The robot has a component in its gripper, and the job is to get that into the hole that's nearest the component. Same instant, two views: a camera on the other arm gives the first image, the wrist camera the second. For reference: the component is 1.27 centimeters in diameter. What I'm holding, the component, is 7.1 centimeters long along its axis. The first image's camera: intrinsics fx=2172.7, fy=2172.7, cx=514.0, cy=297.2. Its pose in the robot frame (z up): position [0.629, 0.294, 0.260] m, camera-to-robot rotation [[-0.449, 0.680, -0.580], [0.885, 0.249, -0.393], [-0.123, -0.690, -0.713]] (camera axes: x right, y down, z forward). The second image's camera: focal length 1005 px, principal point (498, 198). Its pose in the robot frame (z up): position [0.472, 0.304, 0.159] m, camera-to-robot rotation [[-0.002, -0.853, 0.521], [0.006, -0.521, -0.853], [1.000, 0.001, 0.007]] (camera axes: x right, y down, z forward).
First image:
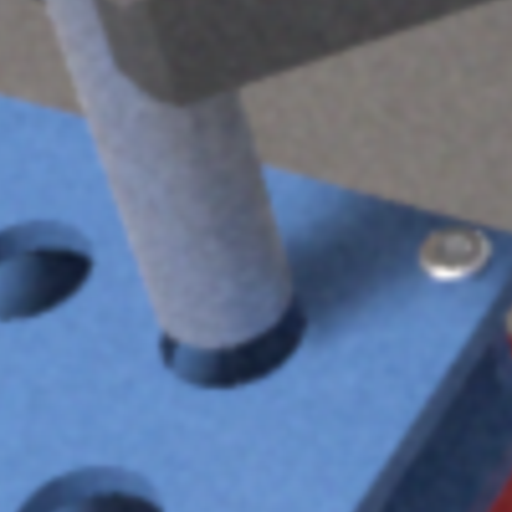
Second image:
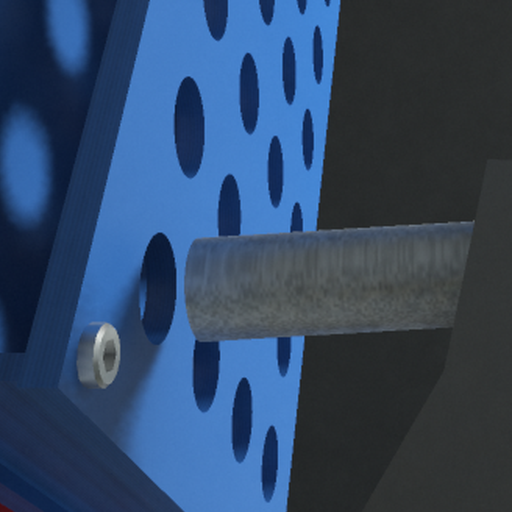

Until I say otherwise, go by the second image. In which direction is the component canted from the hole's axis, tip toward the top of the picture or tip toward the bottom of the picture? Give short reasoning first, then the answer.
Tip at (201, 289)
20 mm back along its center line: (365, 279)
If it were straight, that would be at (365, 289)
The difference has a component of 9.8 px toward the top of the picture
At about 8.24 px/mm, that's 9.8 / 8.24 = 1.2 mm
Its tail end leans asin(1.2 / 20) = 3° that way, so its tip points toward the bottom of the picture
So: Down
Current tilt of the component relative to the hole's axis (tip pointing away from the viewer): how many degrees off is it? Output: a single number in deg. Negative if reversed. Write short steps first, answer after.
If it were straight, the component would be seen about 74° from end-on
It's seen about 73° from end-on
Its tail end leans 74 - 73 = 1° toward the viewer, so its tip points away from the viewer
So: 1
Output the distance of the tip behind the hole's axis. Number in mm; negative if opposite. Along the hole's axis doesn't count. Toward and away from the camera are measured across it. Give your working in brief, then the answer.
The second image: tip at (201, 289), hole at (159, 288)
The first image: tip at (223, 292), hole at (233, 333)
Let g be the gap along the axis, d the offset away from the second image's camera, and s the offset downward in the second image
s ≈ 0.1 mm
In the second image it looks 4.9 mm out along the axis: 0.95 g + 0.31 d = 4.9
In the first image it looks 0.2 mm across the axis (right is positive): -0.95 d + 0.31 s = 0.2
Solving: g = 5.2 mm, d = -0.2 mm
So: -0.2
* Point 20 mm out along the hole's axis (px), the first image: (182, 174)
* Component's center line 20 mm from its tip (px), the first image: (174, 137)
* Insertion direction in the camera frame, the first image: [0.12, 0.69, 0.71]
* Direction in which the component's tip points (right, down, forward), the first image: [0.10, 0.65, 0.76]
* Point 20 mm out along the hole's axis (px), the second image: (323, 288)
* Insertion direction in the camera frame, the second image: [-1.00, 0.00, -0.01]
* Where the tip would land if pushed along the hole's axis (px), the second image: (158, 289)
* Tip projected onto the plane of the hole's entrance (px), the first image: (235, 332)
